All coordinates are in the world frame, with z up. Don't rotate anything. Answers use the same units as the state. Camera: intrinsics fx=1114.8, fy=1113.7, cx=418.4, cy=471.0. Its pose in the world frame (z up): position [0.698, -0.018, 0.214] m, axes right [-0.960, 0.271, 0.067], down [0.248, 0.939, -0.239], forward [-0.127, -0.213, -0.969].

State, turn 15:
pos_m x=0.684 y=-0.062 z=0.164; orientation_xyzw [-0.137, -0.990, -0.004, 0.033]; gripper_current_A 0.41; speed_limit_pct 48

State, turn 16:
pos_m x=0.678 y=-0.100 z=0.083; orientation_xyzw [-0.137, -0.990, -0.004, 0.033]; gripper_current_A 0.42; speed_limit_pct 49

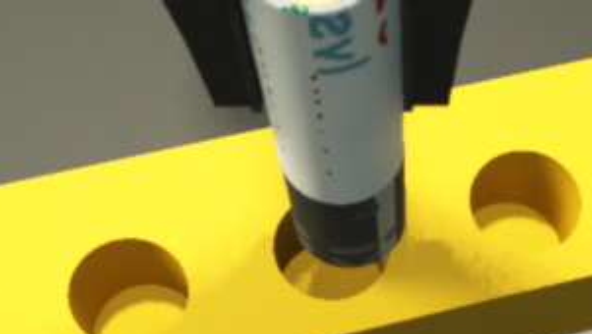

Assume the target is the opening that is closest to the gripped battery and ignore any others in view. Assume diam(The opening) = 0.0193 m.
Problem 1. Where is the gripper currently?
x=0.678 y=-0.100 z=0.083

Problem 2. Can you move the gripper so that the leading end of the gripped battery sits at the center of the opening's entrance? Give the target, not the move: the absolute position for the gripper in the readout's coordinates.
x=0.682 y=-0.097 z=0.081

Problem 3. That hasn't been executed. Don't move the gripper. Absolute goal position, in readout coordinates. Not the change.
x=0.678 y=-0.100 z=0.083
